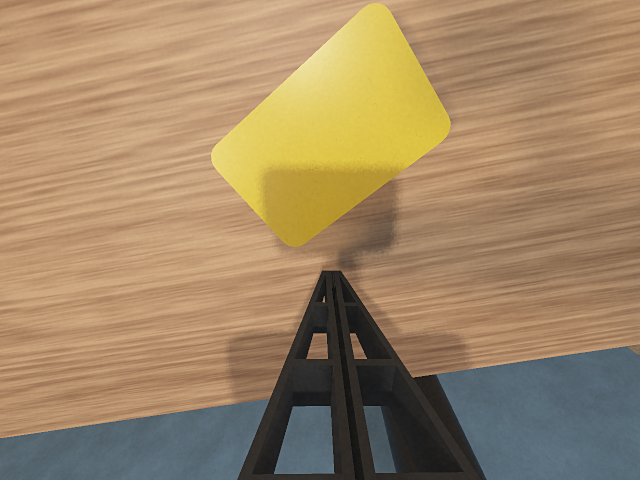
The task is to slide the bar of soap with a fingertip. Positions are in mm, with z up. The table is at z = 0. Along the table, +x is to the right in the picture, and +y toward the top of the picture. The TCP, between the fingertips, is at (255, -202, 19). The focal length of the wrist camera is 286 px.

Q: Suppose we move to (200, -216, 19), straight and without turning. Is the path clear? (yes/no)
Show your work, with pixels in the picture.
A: Path of the gripper's tip: (331, 279) to (222, 305)
Height above the table: 19 mm to 19 mm
Nothing is in the way.
Answer: yes

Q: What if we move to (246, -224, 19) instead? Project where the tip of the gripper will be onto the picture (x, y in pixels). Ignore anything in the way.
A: (313, 315)

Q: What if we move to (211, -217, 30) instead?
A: (237, 320)

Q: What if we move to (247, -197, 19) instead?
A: (313, 271)
